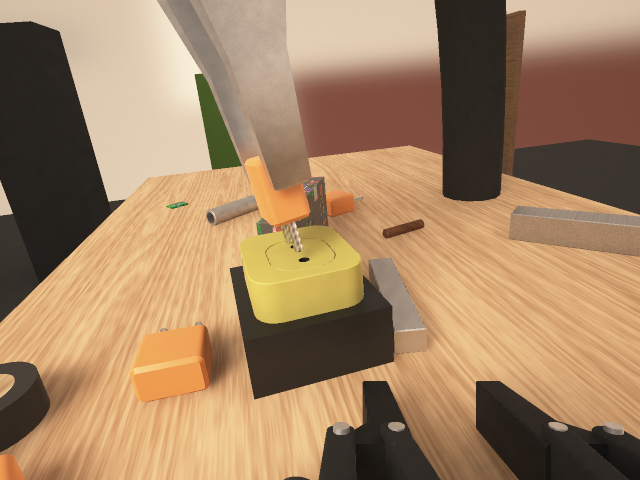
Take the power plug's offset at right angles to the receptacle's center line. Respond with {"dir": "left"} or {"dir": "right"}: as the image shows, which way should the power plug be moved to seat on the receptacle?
{"dir": "right"}
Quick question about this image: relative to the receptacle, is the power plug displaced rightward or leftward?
It's displaced leftward.
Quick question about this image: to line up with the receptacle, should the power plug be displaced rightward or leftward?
It should be displaced rightward.
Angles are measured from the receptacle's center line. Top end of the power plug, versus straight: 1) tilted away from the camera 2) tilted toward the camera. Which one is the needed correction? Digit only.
2
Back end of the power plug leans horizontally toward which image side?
Left
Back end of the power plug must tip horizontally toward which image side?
Right
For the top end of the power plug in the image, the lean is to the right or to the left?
left
